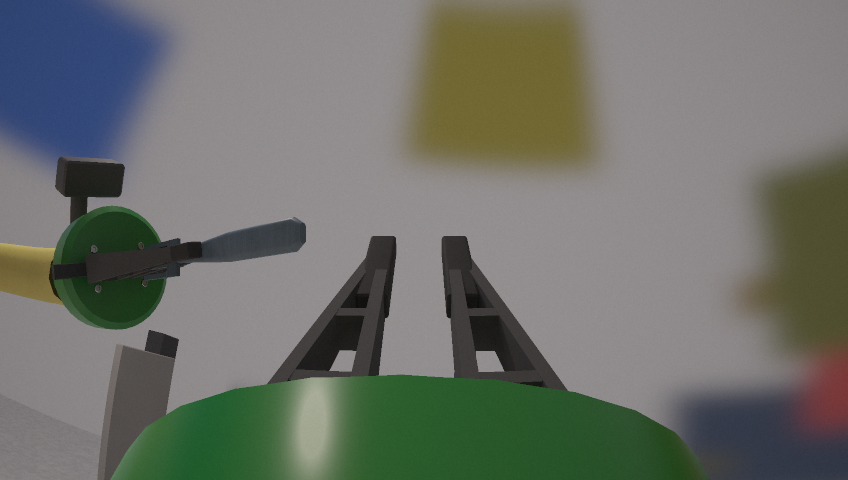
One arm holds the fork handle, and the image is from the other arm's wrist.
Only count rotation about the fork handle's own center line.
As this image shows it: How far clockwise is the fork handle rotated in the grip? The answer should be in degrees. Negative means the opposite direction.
9.2

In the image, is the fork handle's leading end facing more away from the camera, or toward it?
Toward
